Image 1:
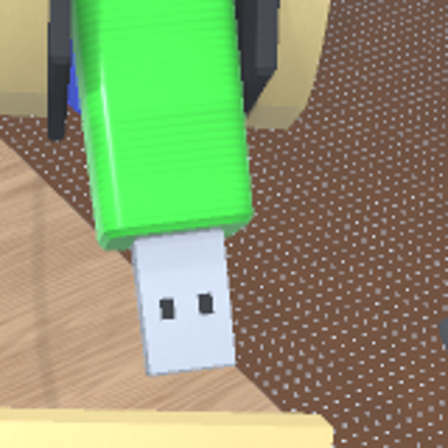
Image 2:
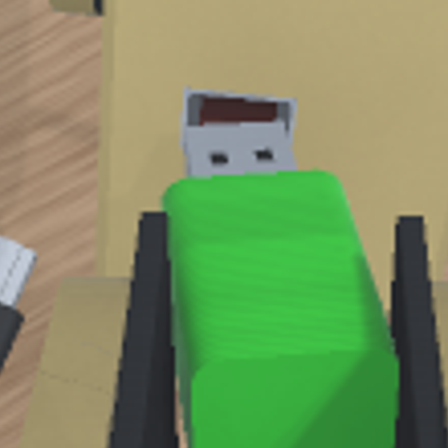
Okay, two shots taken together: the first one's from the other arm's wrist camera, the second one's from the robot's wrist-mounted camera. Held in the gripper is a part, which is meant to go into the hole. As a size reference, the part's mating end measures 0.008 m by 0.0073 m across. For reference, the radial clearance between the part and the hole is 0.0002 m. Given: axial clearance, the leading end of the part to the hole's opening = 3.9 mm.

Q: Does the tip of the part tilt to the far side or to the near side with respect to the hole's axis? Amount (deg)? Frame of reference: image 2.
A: Far side, 3°

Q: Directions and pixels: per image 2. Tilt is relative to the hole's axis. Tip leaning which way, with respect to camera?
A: Away from the camera.

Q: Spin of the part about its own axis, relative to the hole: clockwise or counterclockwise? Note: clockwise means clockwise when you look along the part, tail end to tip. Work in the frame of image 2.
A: Counterclockwise

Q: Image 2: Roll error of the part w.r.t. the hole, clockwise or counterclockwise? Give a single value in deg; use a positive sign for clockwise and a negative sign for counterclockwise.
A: -5

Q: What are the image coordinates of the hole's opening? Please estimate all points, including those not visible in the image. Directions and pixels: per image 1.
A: [185, 413]

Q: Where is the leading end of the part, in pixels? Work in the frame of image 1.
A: [188, 371]

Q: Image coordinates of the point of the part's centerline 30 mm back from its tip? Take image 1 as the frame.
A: [149, 18]

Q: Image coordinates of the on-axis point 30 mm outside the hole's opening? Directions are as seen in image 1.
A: [193, 70]

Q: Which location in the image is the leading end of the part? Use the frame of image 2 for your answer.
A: [233, 162]

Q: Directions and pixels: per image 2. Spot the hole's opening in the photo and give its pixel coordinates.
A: [236, 139]

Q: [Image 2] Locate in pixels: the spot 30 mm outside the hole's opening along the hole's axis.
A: [224, 366]

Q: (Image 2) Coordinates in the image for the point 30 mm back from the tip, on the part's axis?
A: [285, 386]

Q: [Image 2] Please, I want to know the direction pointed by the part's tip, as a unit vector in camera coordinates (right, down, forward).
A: [-0.15, -0.61, 0.78]

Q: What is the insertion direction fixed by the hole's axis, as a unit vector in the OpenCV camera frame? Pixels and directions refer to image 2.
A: [-0.01, -0.65, 0.76]

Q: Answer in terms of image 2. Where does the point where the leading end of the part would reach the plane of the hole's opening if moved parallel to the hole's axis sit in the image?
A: [235, 137]

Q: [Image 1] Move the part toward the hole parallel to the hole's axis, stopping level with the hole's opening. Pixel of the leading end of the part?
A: [187, 413]

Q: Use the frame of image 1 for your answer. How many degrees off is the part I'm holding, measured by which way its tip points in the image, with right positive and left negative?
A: 8°

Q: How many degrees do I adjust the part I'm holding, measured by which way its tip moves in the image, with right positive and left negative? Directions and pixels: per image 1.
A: -8°
